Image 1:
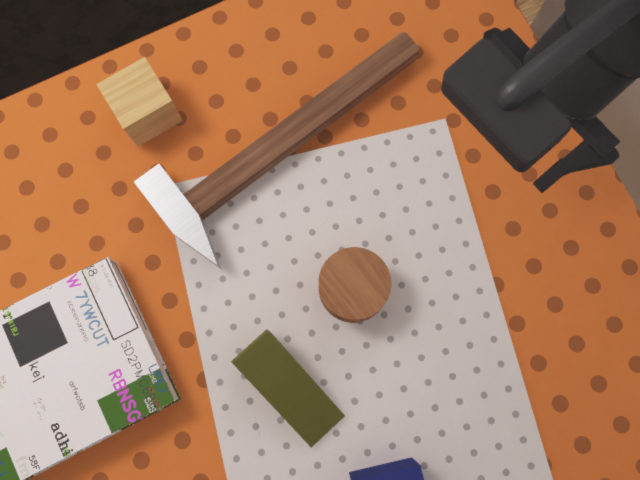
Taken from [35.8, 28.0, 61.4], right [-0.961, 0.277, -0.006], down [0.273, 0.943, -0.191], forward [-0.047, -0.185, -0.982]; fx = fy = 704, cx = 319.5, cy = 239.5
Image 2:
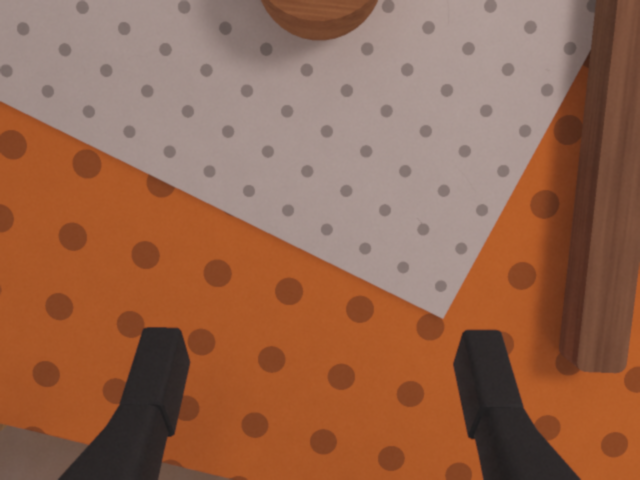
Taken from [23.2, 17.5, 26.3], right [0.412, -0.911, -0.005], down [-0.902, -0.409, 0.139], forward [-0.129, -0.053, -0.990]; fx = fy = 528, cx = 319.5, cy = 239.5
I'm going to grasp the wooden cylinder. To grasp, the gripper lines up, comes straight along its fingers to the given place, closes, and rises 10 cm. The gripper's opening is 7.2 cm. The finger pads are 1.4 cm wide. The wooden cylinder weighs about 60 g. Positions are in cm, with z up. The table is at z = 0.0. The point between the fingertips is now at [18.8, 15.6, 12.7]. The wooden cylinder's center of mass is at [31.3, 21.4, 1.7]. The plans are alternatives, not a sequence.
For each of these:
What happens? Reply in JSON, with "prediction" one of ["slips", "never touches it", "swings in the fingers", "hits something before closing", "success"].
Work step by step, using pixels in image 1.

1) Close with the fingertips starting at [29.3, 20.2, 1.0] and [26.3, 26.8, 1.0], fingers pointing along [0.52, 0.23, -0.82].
Open fingertips: [371, 267] and [427, 331]
Their height above the table: 1.0 cm
Way in: a finger hits the wooden cylinder at [378, 257].
Answer: {"prediction": "hits something before closing"}

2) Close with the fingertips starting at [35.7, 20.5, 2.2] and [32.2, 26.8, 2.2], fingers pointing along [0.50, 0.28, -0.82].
Open fingertips: [300, 289] and [362, 350]
Their height above the table: 2.2 cm
Way in: clear.
The fingers overlap it by 2.0 cm from their tips.
They meet a corner or a slope.
That's too steep for friction to hold.
Answer: {"prediction": "slips"}

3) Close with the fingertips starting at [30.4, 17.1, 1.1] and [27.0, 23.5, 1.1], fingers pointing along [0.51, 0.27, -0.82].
Open fingertips: [349, 237] and [408, 296]
Their height above the table: 1.1 cm
Way in: clear.
The fingers overlap it by 1.4 cm from their tips.
They meet a corner or a slope.
That's too steep for friction to hold.
Answer: {"prediction": "slips"}

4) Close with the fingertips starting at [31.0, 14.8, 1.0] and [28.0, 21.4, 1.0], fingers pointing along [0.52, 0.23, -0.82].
Open fingertips: [335, 214] and [389, 276]
Their height above the table: 1.0 cm
Way in: a finger hits the wooden cylinder at [388, 278].
Answer: {"prediction": "hits something before closing"}

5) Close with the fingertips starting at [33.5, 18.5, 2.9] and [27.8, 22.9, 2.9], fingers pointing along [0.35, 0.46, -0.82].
Open fingertips: [319, 259] and [399, 289]
Their height above the table: 2.9 cm
Way in: clear.
The fingers overlap it by 1.2 cm from their tips.
Width at the pads: 5.9 cm
Once gripped, the pads press on it about 10° from head-on.
Weight: about 60 g
Center of mass: [353, 285]
The pads can hold that.
Answer: {"prediction": "success"}

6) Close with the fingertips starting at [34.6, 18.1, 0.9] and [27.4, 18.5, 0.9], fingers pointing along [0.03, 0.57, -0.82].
Open fingertips: [306, 261] and [386, 243]
Their height above the table: 0.9 cm
Way in: clear.
The fingers overlap it by 0.9 cm from their tips.
They meet a corner or a slope.
That's too steep for friction to hold.
Answer: {"prediction": "slips"}

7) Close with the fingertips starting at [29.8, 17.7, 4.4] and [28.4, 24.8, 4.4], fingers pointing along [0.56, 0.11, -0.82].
Open fingertips: [359, 234] and [401, 312]
Their height above the table: 4.4 cm
Way in: clear.
Between the pads: nothing. They close 0.7 cm short of it.
Answer: {"prediction": "never touches it"}
